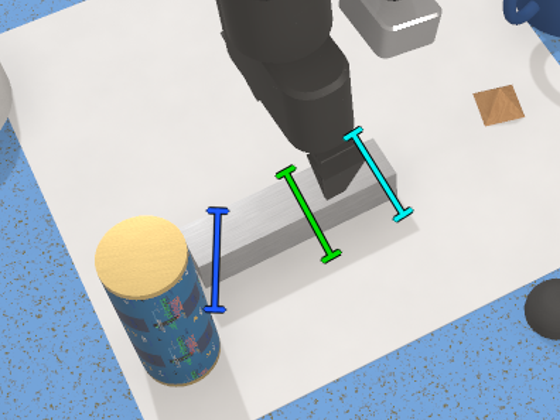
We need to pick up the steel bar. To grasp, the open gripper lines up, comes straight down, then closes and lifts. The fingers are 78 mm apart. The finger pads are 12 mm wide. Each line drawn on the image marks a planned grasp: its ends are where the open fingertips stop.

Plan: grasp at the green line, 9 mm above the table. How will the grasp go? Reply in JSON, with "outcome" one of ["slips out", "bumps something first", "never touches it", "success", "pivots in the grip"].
{"outcome": "success"}
